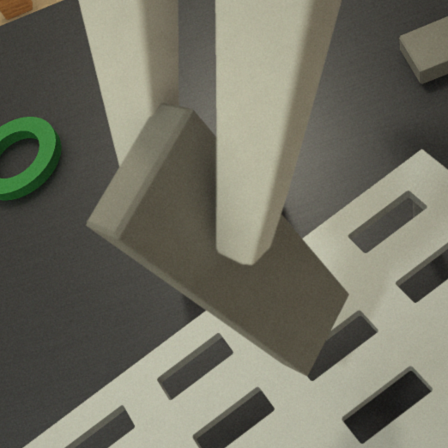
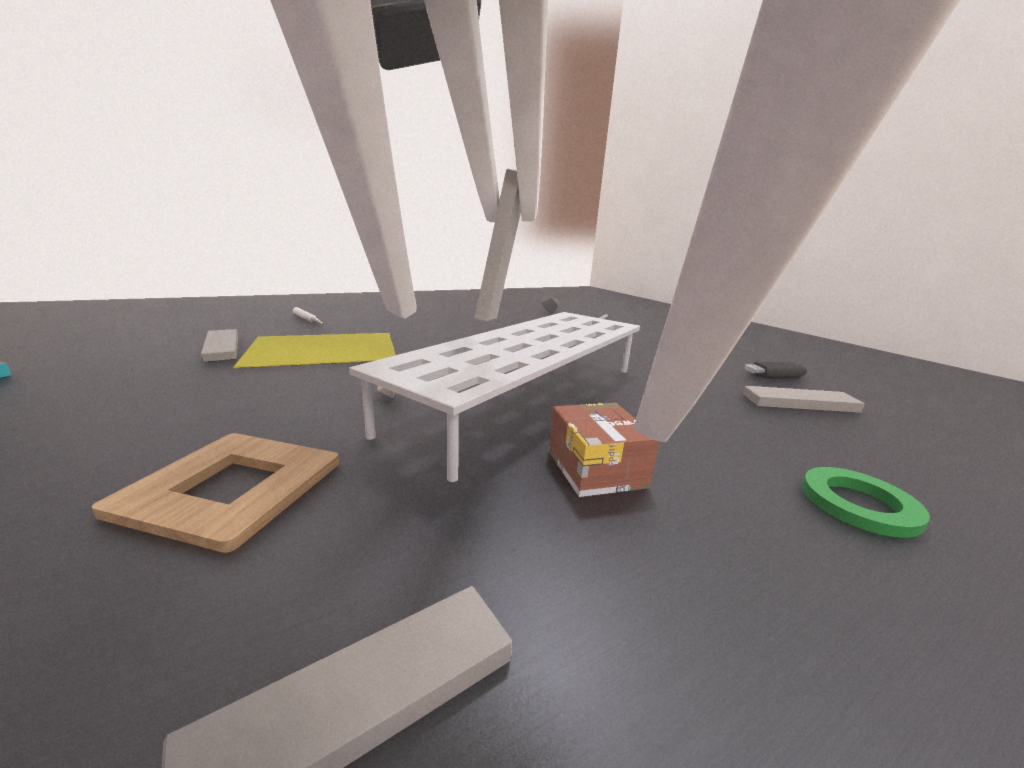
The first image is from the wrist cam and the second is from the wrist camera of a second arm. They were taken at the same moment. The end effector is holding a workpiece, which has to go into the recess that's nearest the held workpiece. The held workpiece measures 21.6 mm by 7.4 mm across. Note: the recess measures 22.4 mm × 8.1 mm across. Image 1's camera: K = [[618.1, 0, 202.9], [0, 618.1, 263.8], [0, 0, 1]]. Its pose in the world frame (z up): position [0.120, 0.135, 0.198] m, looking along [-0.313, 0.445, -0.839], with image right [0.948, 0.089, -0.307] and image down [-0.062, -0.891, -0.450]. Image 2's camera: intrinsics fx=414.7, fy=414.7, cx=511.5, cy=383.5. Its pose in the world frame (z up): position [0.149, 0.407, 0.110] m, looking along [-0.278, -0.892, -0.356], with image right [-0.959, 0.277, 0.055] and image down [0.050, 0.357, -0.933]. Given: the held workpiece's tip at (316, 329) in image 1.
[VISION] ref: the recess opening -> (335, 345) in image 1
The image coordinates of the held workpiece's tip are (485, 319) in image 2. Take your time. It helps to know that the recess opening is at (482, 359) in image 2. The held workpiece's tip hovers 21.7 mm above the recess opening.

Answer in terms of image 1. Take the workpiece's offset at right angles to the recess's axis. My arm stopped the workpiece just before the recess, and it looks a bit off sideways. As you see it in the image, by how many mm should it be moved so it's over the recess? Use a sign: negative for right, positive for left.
-3.1 mm
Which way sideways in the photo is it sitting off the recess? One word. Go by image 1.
left
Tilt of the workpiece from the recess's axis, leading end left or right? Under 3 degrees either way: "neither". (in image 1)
right
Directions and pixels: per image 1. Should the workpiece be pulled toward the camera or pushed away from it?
pushed
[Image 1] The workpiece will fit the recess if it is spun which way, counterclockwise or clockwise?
clockwise
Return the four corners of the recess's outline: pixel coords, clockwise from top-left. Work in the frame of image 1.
(293, 359), (359, 309), (379, 330), (311, 382)
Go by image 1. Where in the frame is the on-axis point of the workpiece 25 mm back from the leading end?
(273, 290)
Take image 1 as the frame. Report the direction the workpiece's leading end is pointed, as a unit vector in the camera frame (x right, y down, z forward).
[0.49, 0.40, 0.77]
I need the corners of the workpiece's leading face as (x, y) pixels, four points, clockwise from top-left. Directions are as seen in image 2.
(474, 318), (485, 316), (495, 319), (486, 322)
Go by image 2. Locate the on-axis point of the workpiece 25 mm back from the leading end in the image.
(495, 273)
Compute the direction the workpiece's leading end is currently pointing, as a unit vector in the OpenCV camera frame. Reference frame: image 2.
[-0.23, 0.94, 0.27]
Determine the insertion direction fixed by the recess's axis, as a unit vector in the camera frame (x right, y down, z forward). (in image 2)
[-0.05, 0.93, 0.36]
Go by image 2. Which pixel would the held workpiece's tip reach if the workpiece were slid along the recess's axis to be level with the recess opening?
(484, 357)
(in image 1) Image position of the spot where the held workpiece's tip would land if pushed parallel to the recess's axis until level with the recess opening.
(328, 359)
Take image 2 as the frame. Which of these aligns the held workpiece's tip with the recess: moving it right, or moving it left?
left
